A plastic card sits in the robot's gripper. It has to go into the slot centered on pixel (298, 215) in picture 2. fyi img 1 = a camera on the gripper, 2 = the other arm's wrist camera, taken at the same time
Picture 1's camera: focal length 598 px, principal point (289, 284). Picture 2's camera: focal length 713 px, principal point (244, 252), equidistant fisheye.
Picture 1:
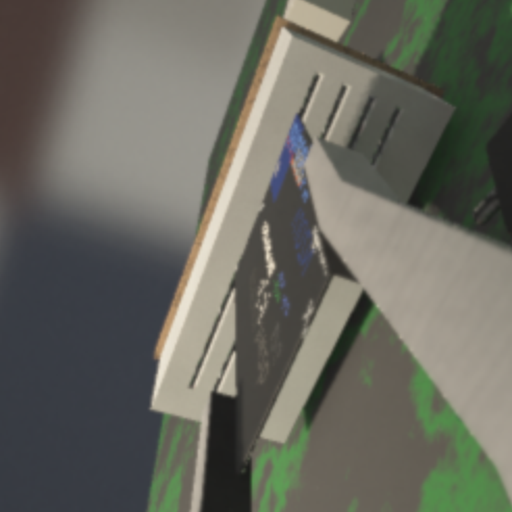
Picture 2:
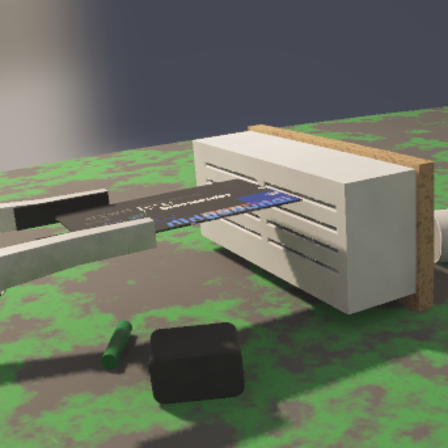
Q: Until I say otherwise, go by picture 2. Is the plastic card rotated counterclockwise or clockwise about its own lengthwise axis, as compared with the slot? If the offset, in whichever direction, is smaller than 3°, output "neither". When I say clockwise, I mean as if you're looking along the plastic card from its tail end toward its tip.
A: neither
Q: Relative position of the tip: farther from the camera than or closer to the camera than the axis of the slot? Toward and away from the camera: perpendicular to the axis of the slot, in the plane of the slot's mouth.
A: Farther
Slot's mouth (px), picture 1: (309, 172)
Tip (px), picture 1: (264, 199)
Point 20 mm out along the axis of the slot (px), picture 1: (317, 193)
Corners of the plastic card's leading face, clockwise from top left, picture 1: (294, 117), (297, 118), (238, 272), (235, 271)
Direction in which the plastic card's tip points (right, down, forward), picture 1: [-0.09, -0.46, 0.88]
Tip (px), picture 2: (268, 188)
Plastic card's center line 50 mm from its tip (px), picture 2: (157, 211)
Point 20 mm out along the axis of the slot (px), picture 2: (256, 225)
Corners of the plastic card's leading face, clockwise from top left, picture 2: (240, 178), (300, 198), (300, 200), (240, 180)
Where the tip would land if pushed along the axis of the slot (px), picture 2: (283, 185)
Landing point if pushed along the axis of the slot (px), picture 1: (263, 191)
